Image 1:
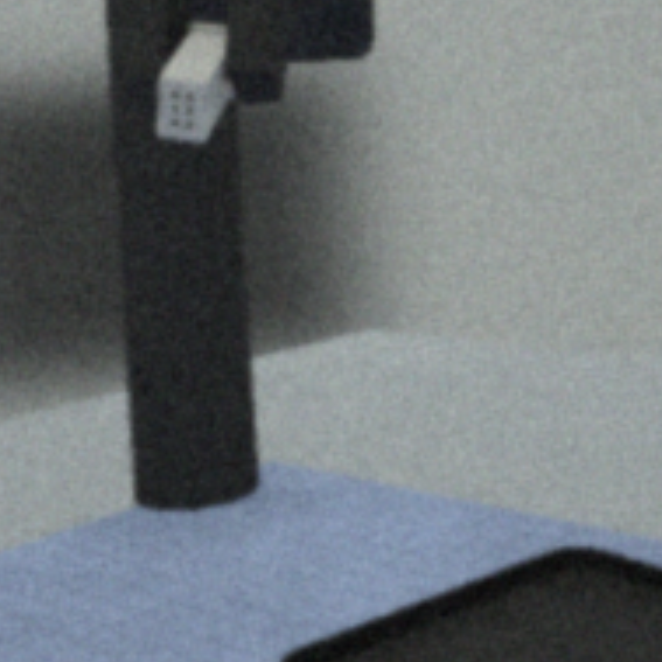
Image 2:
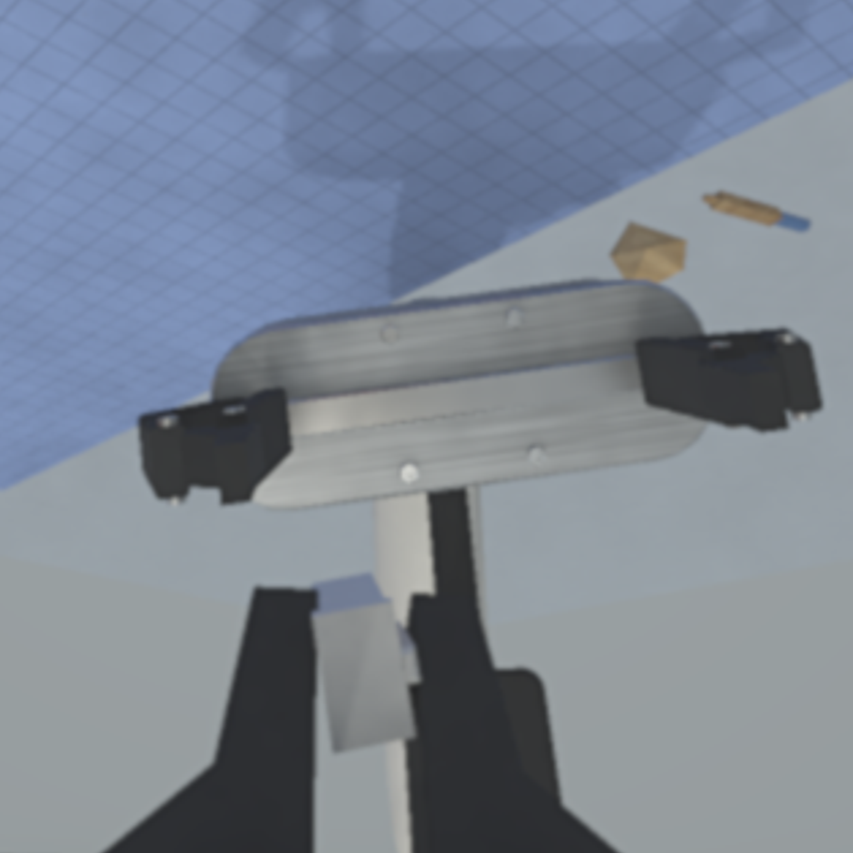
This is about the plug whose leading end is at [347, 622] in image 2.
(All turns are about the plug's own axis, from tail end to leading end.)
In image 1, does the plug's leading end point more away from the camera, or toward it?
toward
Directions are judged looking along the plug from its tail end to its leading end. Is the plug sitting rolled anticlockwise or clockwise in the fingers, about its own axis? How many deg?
anticlockwise, 12.3°
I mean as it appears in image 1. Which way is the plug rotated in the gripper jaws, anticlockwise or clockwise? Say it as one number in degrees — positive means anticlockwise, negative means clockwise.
-12.3
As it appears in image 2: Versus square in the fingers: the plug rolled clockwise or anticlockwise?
anticlockwise
